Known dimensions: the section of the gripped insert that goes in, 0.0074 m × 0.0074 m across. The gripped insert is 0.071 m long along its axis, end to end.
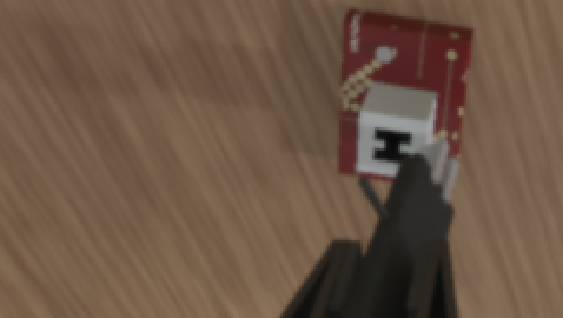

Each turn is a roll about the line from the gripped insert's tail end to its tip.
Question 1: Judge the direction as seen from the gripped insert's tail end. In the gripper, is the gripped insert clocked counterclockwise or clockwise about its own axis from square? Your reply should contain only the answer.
counterclockwise
